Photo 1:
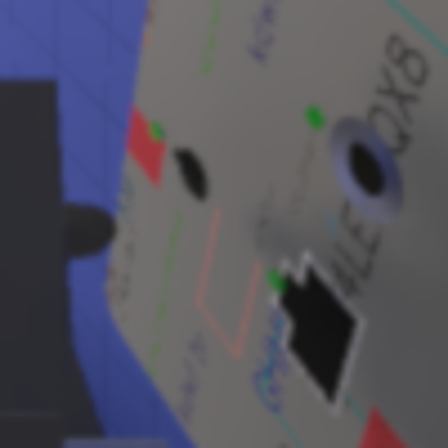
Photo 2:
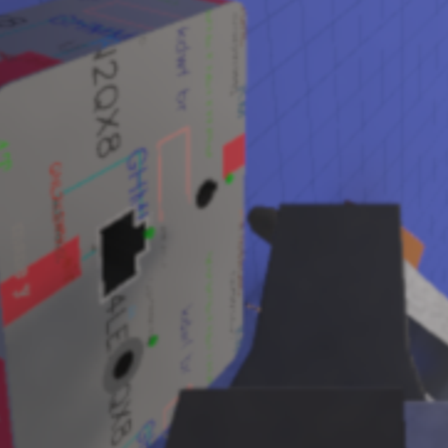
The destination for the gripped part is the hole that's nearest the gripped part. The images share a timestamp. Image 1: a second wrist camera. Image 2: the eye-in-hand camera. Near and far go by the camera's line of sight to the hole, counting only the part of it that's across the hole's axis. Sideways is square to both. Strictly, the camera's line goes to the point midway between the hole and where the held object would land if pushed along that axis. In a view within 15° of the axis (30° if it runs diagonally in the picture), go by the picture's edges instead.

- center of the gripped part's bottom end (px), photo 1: [108, 226]
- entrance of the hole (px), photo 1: [193, 174]
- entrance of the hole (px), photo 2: [205, 193]
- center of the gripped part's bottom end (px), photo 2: [251, 212]
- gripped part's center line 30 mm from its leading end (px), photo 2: [405, 324]
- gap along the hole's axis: 10.5 mm
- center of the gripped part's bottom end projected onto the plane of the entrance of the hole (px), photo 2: [200, 193]
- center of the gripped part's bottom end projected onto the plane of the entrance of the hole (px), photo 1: [200, 189]
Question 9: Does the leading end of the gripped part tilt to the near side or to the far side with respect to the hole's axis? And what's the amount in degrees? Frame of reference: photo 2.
near side, 10°
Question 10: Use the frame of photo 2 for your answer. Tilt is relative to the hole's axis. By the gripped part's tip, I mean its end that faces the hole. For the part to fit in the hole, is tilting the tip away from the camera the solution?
Yes
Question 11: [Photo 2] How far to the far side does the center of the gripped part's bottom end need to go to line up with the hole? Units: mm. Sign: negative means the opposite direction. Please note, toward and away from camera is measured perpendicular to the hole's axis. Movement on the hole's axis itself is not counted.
1.6
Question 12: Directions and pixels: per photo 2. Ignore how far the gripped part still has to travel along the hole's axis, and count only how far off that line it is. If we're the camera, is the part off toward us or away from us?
toward us
